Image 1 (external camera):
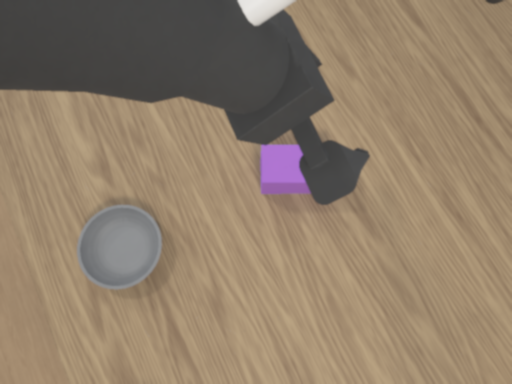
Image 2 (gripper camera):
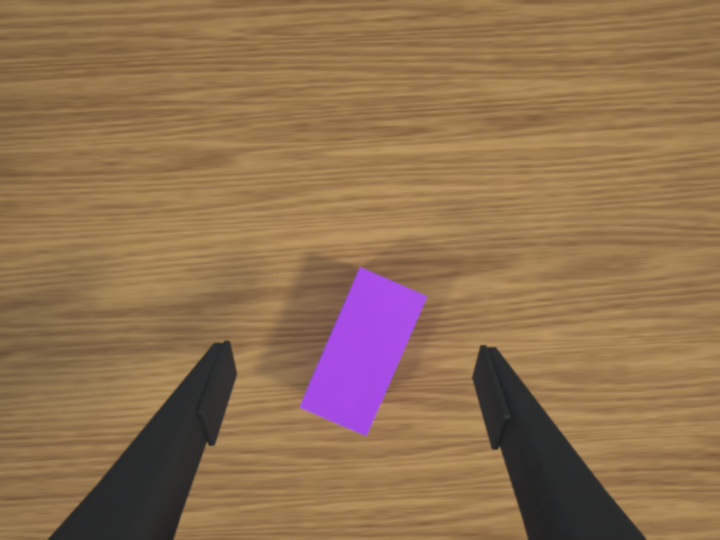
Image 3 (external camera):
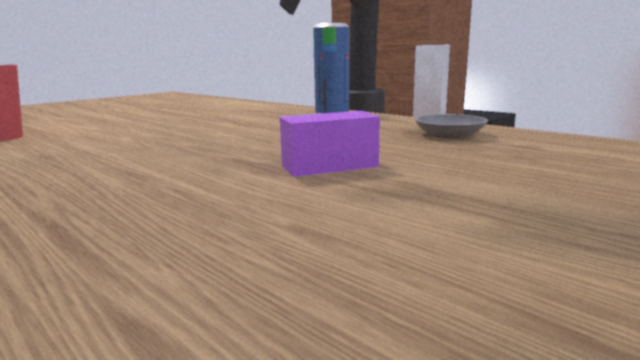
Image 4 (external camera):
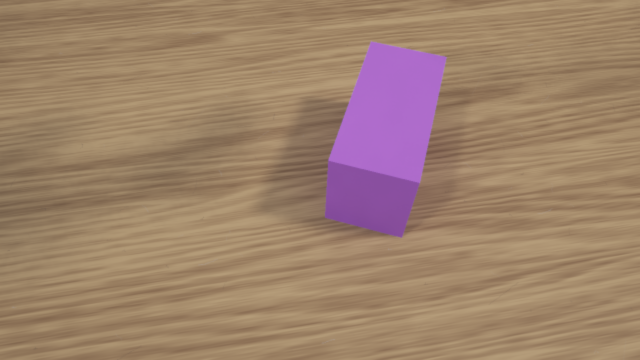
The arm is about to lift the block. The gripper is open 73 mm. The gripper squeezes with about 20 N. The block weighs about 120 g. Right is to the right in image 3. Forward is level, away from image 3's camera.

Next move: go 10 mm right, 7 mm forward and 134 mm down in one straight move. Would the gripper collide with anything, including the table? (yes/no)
yes
